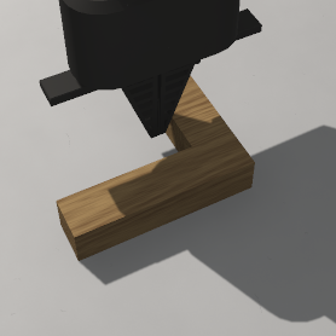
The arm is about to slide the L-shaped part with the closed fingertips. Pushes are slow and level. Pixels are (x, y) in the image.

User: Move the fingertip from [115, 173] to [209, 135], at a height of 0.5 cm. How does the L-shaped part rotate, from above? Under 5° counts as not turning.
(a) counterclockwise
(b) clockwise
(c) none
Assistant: c

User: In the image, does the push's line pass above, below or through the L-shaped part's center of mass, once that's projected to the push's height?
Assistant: Through it
